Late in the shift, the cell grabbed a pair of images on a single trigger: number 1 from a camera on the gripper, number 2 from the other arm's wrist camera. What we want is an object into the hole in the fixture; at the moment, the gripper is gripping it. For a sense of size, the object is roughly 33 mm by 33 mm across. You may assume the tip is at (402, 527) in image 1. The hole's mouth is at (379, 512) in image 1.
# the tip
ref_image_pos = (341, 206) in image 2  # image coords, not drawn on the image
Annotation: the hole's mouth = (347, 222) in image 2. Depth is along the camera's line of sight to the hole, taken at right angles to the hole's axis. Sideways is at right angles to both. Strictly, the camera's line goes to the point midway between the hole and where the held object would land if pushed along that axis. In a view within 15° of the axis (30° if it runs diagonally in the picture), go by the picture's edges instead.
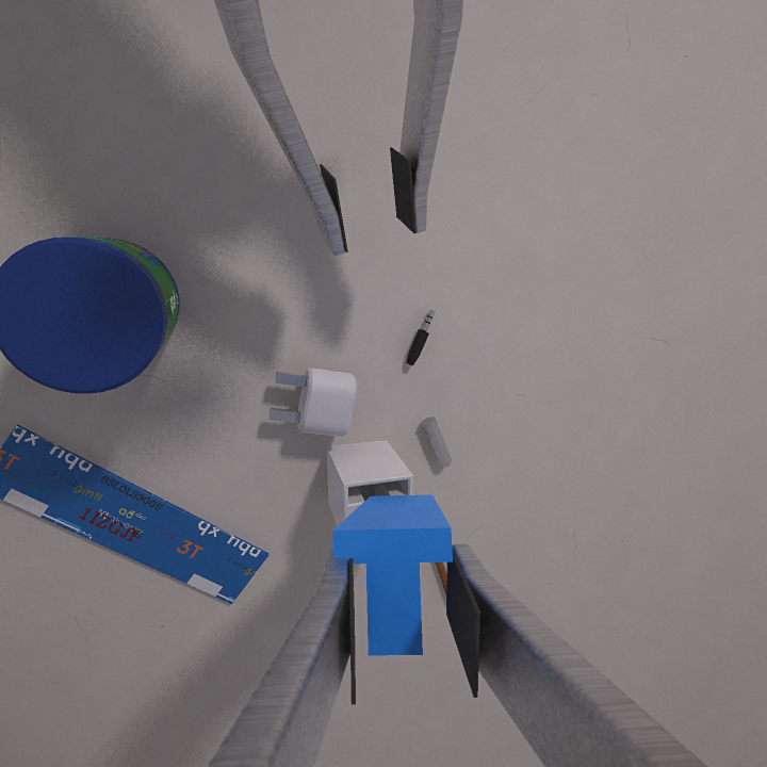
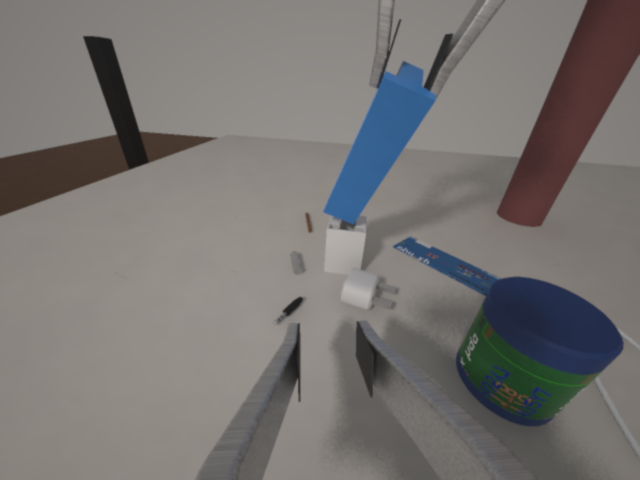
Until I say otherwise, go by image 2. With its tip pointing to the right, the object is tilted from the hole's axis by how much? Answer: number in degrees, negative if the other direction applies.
-15.9
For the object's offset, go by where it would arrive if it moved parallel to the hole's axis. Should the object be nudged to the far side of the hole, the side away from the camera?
No
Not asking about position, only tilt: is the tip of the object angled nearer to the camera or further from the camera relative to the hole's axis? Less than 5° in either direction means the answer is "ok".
Further
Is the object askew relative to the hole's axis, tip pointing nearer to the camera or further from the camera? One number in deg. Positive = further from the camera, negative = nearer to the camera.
25.6
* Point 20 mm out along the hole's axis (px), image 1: (389, 531)
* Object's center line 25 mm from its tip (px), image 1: (401, 534)
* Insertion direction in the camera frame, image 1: [-0.27, -0.25, 0.93]
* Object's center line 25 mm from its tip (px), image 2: (350, 190)
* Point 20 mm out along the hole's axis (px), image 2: (349, 204)
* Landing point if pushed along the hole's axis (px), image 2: (340, 220)
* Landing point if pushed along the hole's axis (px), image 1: (393, 512)
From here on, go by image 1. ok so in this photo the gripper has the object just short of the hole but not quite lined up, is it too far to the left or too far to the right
too far to the right
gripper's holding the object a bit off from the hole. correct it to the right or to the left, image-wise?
to the left
